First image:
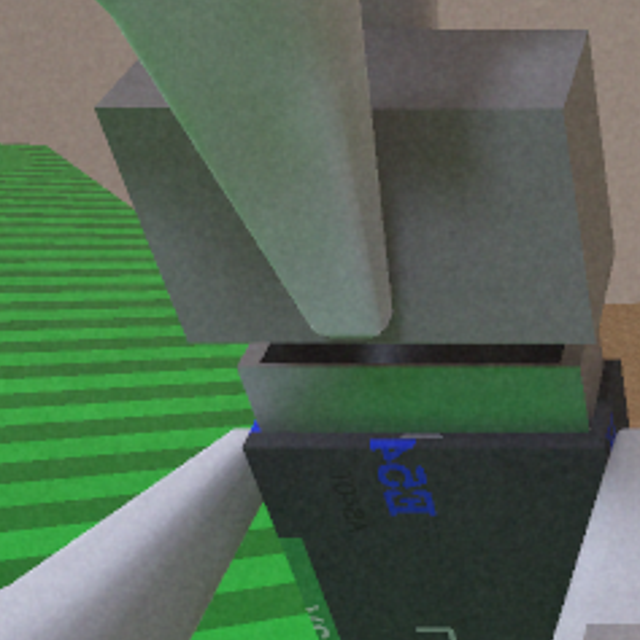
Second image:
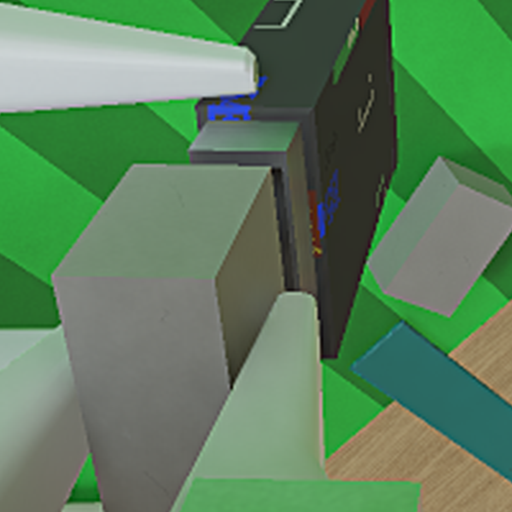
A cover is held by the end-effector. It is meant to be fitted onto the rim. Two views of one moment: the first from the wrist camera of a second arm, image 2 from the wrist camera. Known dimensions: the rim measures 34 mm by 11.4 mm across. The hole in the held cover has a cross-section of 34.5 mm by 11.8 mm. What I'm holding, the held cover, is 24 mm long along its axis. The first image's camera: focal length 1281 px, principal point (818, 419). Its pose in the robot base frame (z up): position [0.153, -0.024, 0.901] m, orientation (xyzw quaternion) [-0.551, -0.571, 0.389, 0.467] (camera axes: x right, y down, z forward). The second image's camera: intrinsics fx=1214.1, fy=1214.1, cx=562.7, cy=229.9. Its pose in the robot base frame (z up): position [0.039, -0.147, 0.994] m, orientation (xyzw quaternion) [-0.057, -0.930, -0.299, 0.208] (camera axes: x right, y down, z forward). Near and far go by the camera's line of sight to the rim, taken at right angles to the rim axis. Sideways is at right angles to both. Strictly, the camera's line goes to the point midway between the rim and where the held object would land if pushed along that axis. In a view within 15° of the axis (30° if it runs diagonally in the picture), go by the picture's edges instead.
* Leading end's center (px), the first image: (412, 297)
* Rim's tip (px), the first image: (421, 333)
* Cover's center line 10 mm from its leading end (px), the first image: (390, 210)
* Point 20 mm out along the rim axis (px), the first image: (377, 160)
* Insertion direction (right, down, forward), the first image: [0.00, 0.76, 0.66]
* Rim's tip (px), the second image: (252, 276)
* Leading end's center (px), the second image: (223, 307)
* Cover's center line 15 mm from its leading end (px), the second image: (187, 382)
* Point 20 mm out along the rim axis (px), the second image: (209, 371)
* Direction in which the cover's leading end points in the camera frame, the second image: [0.01, -0.49, 0.87]
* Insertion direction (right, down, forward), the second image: [0.01, -0.48, 0.88]
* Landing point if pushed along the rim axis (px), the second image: (235, 281)
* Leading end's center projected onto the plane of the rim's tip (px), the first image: (424, 346)

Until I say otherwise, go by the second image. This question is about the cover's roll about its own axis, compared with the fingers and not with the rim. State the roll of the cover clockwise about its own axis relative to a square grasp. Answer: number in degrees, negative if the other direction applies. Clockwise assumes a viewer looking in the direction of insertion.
0.0

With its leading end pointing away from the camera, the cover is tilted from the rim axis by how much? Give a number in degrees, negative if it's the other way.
-0.2

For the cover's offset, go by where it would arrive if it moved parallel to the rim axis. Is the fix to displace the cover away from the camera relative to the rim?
No

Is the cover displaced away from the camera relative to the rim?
Yes
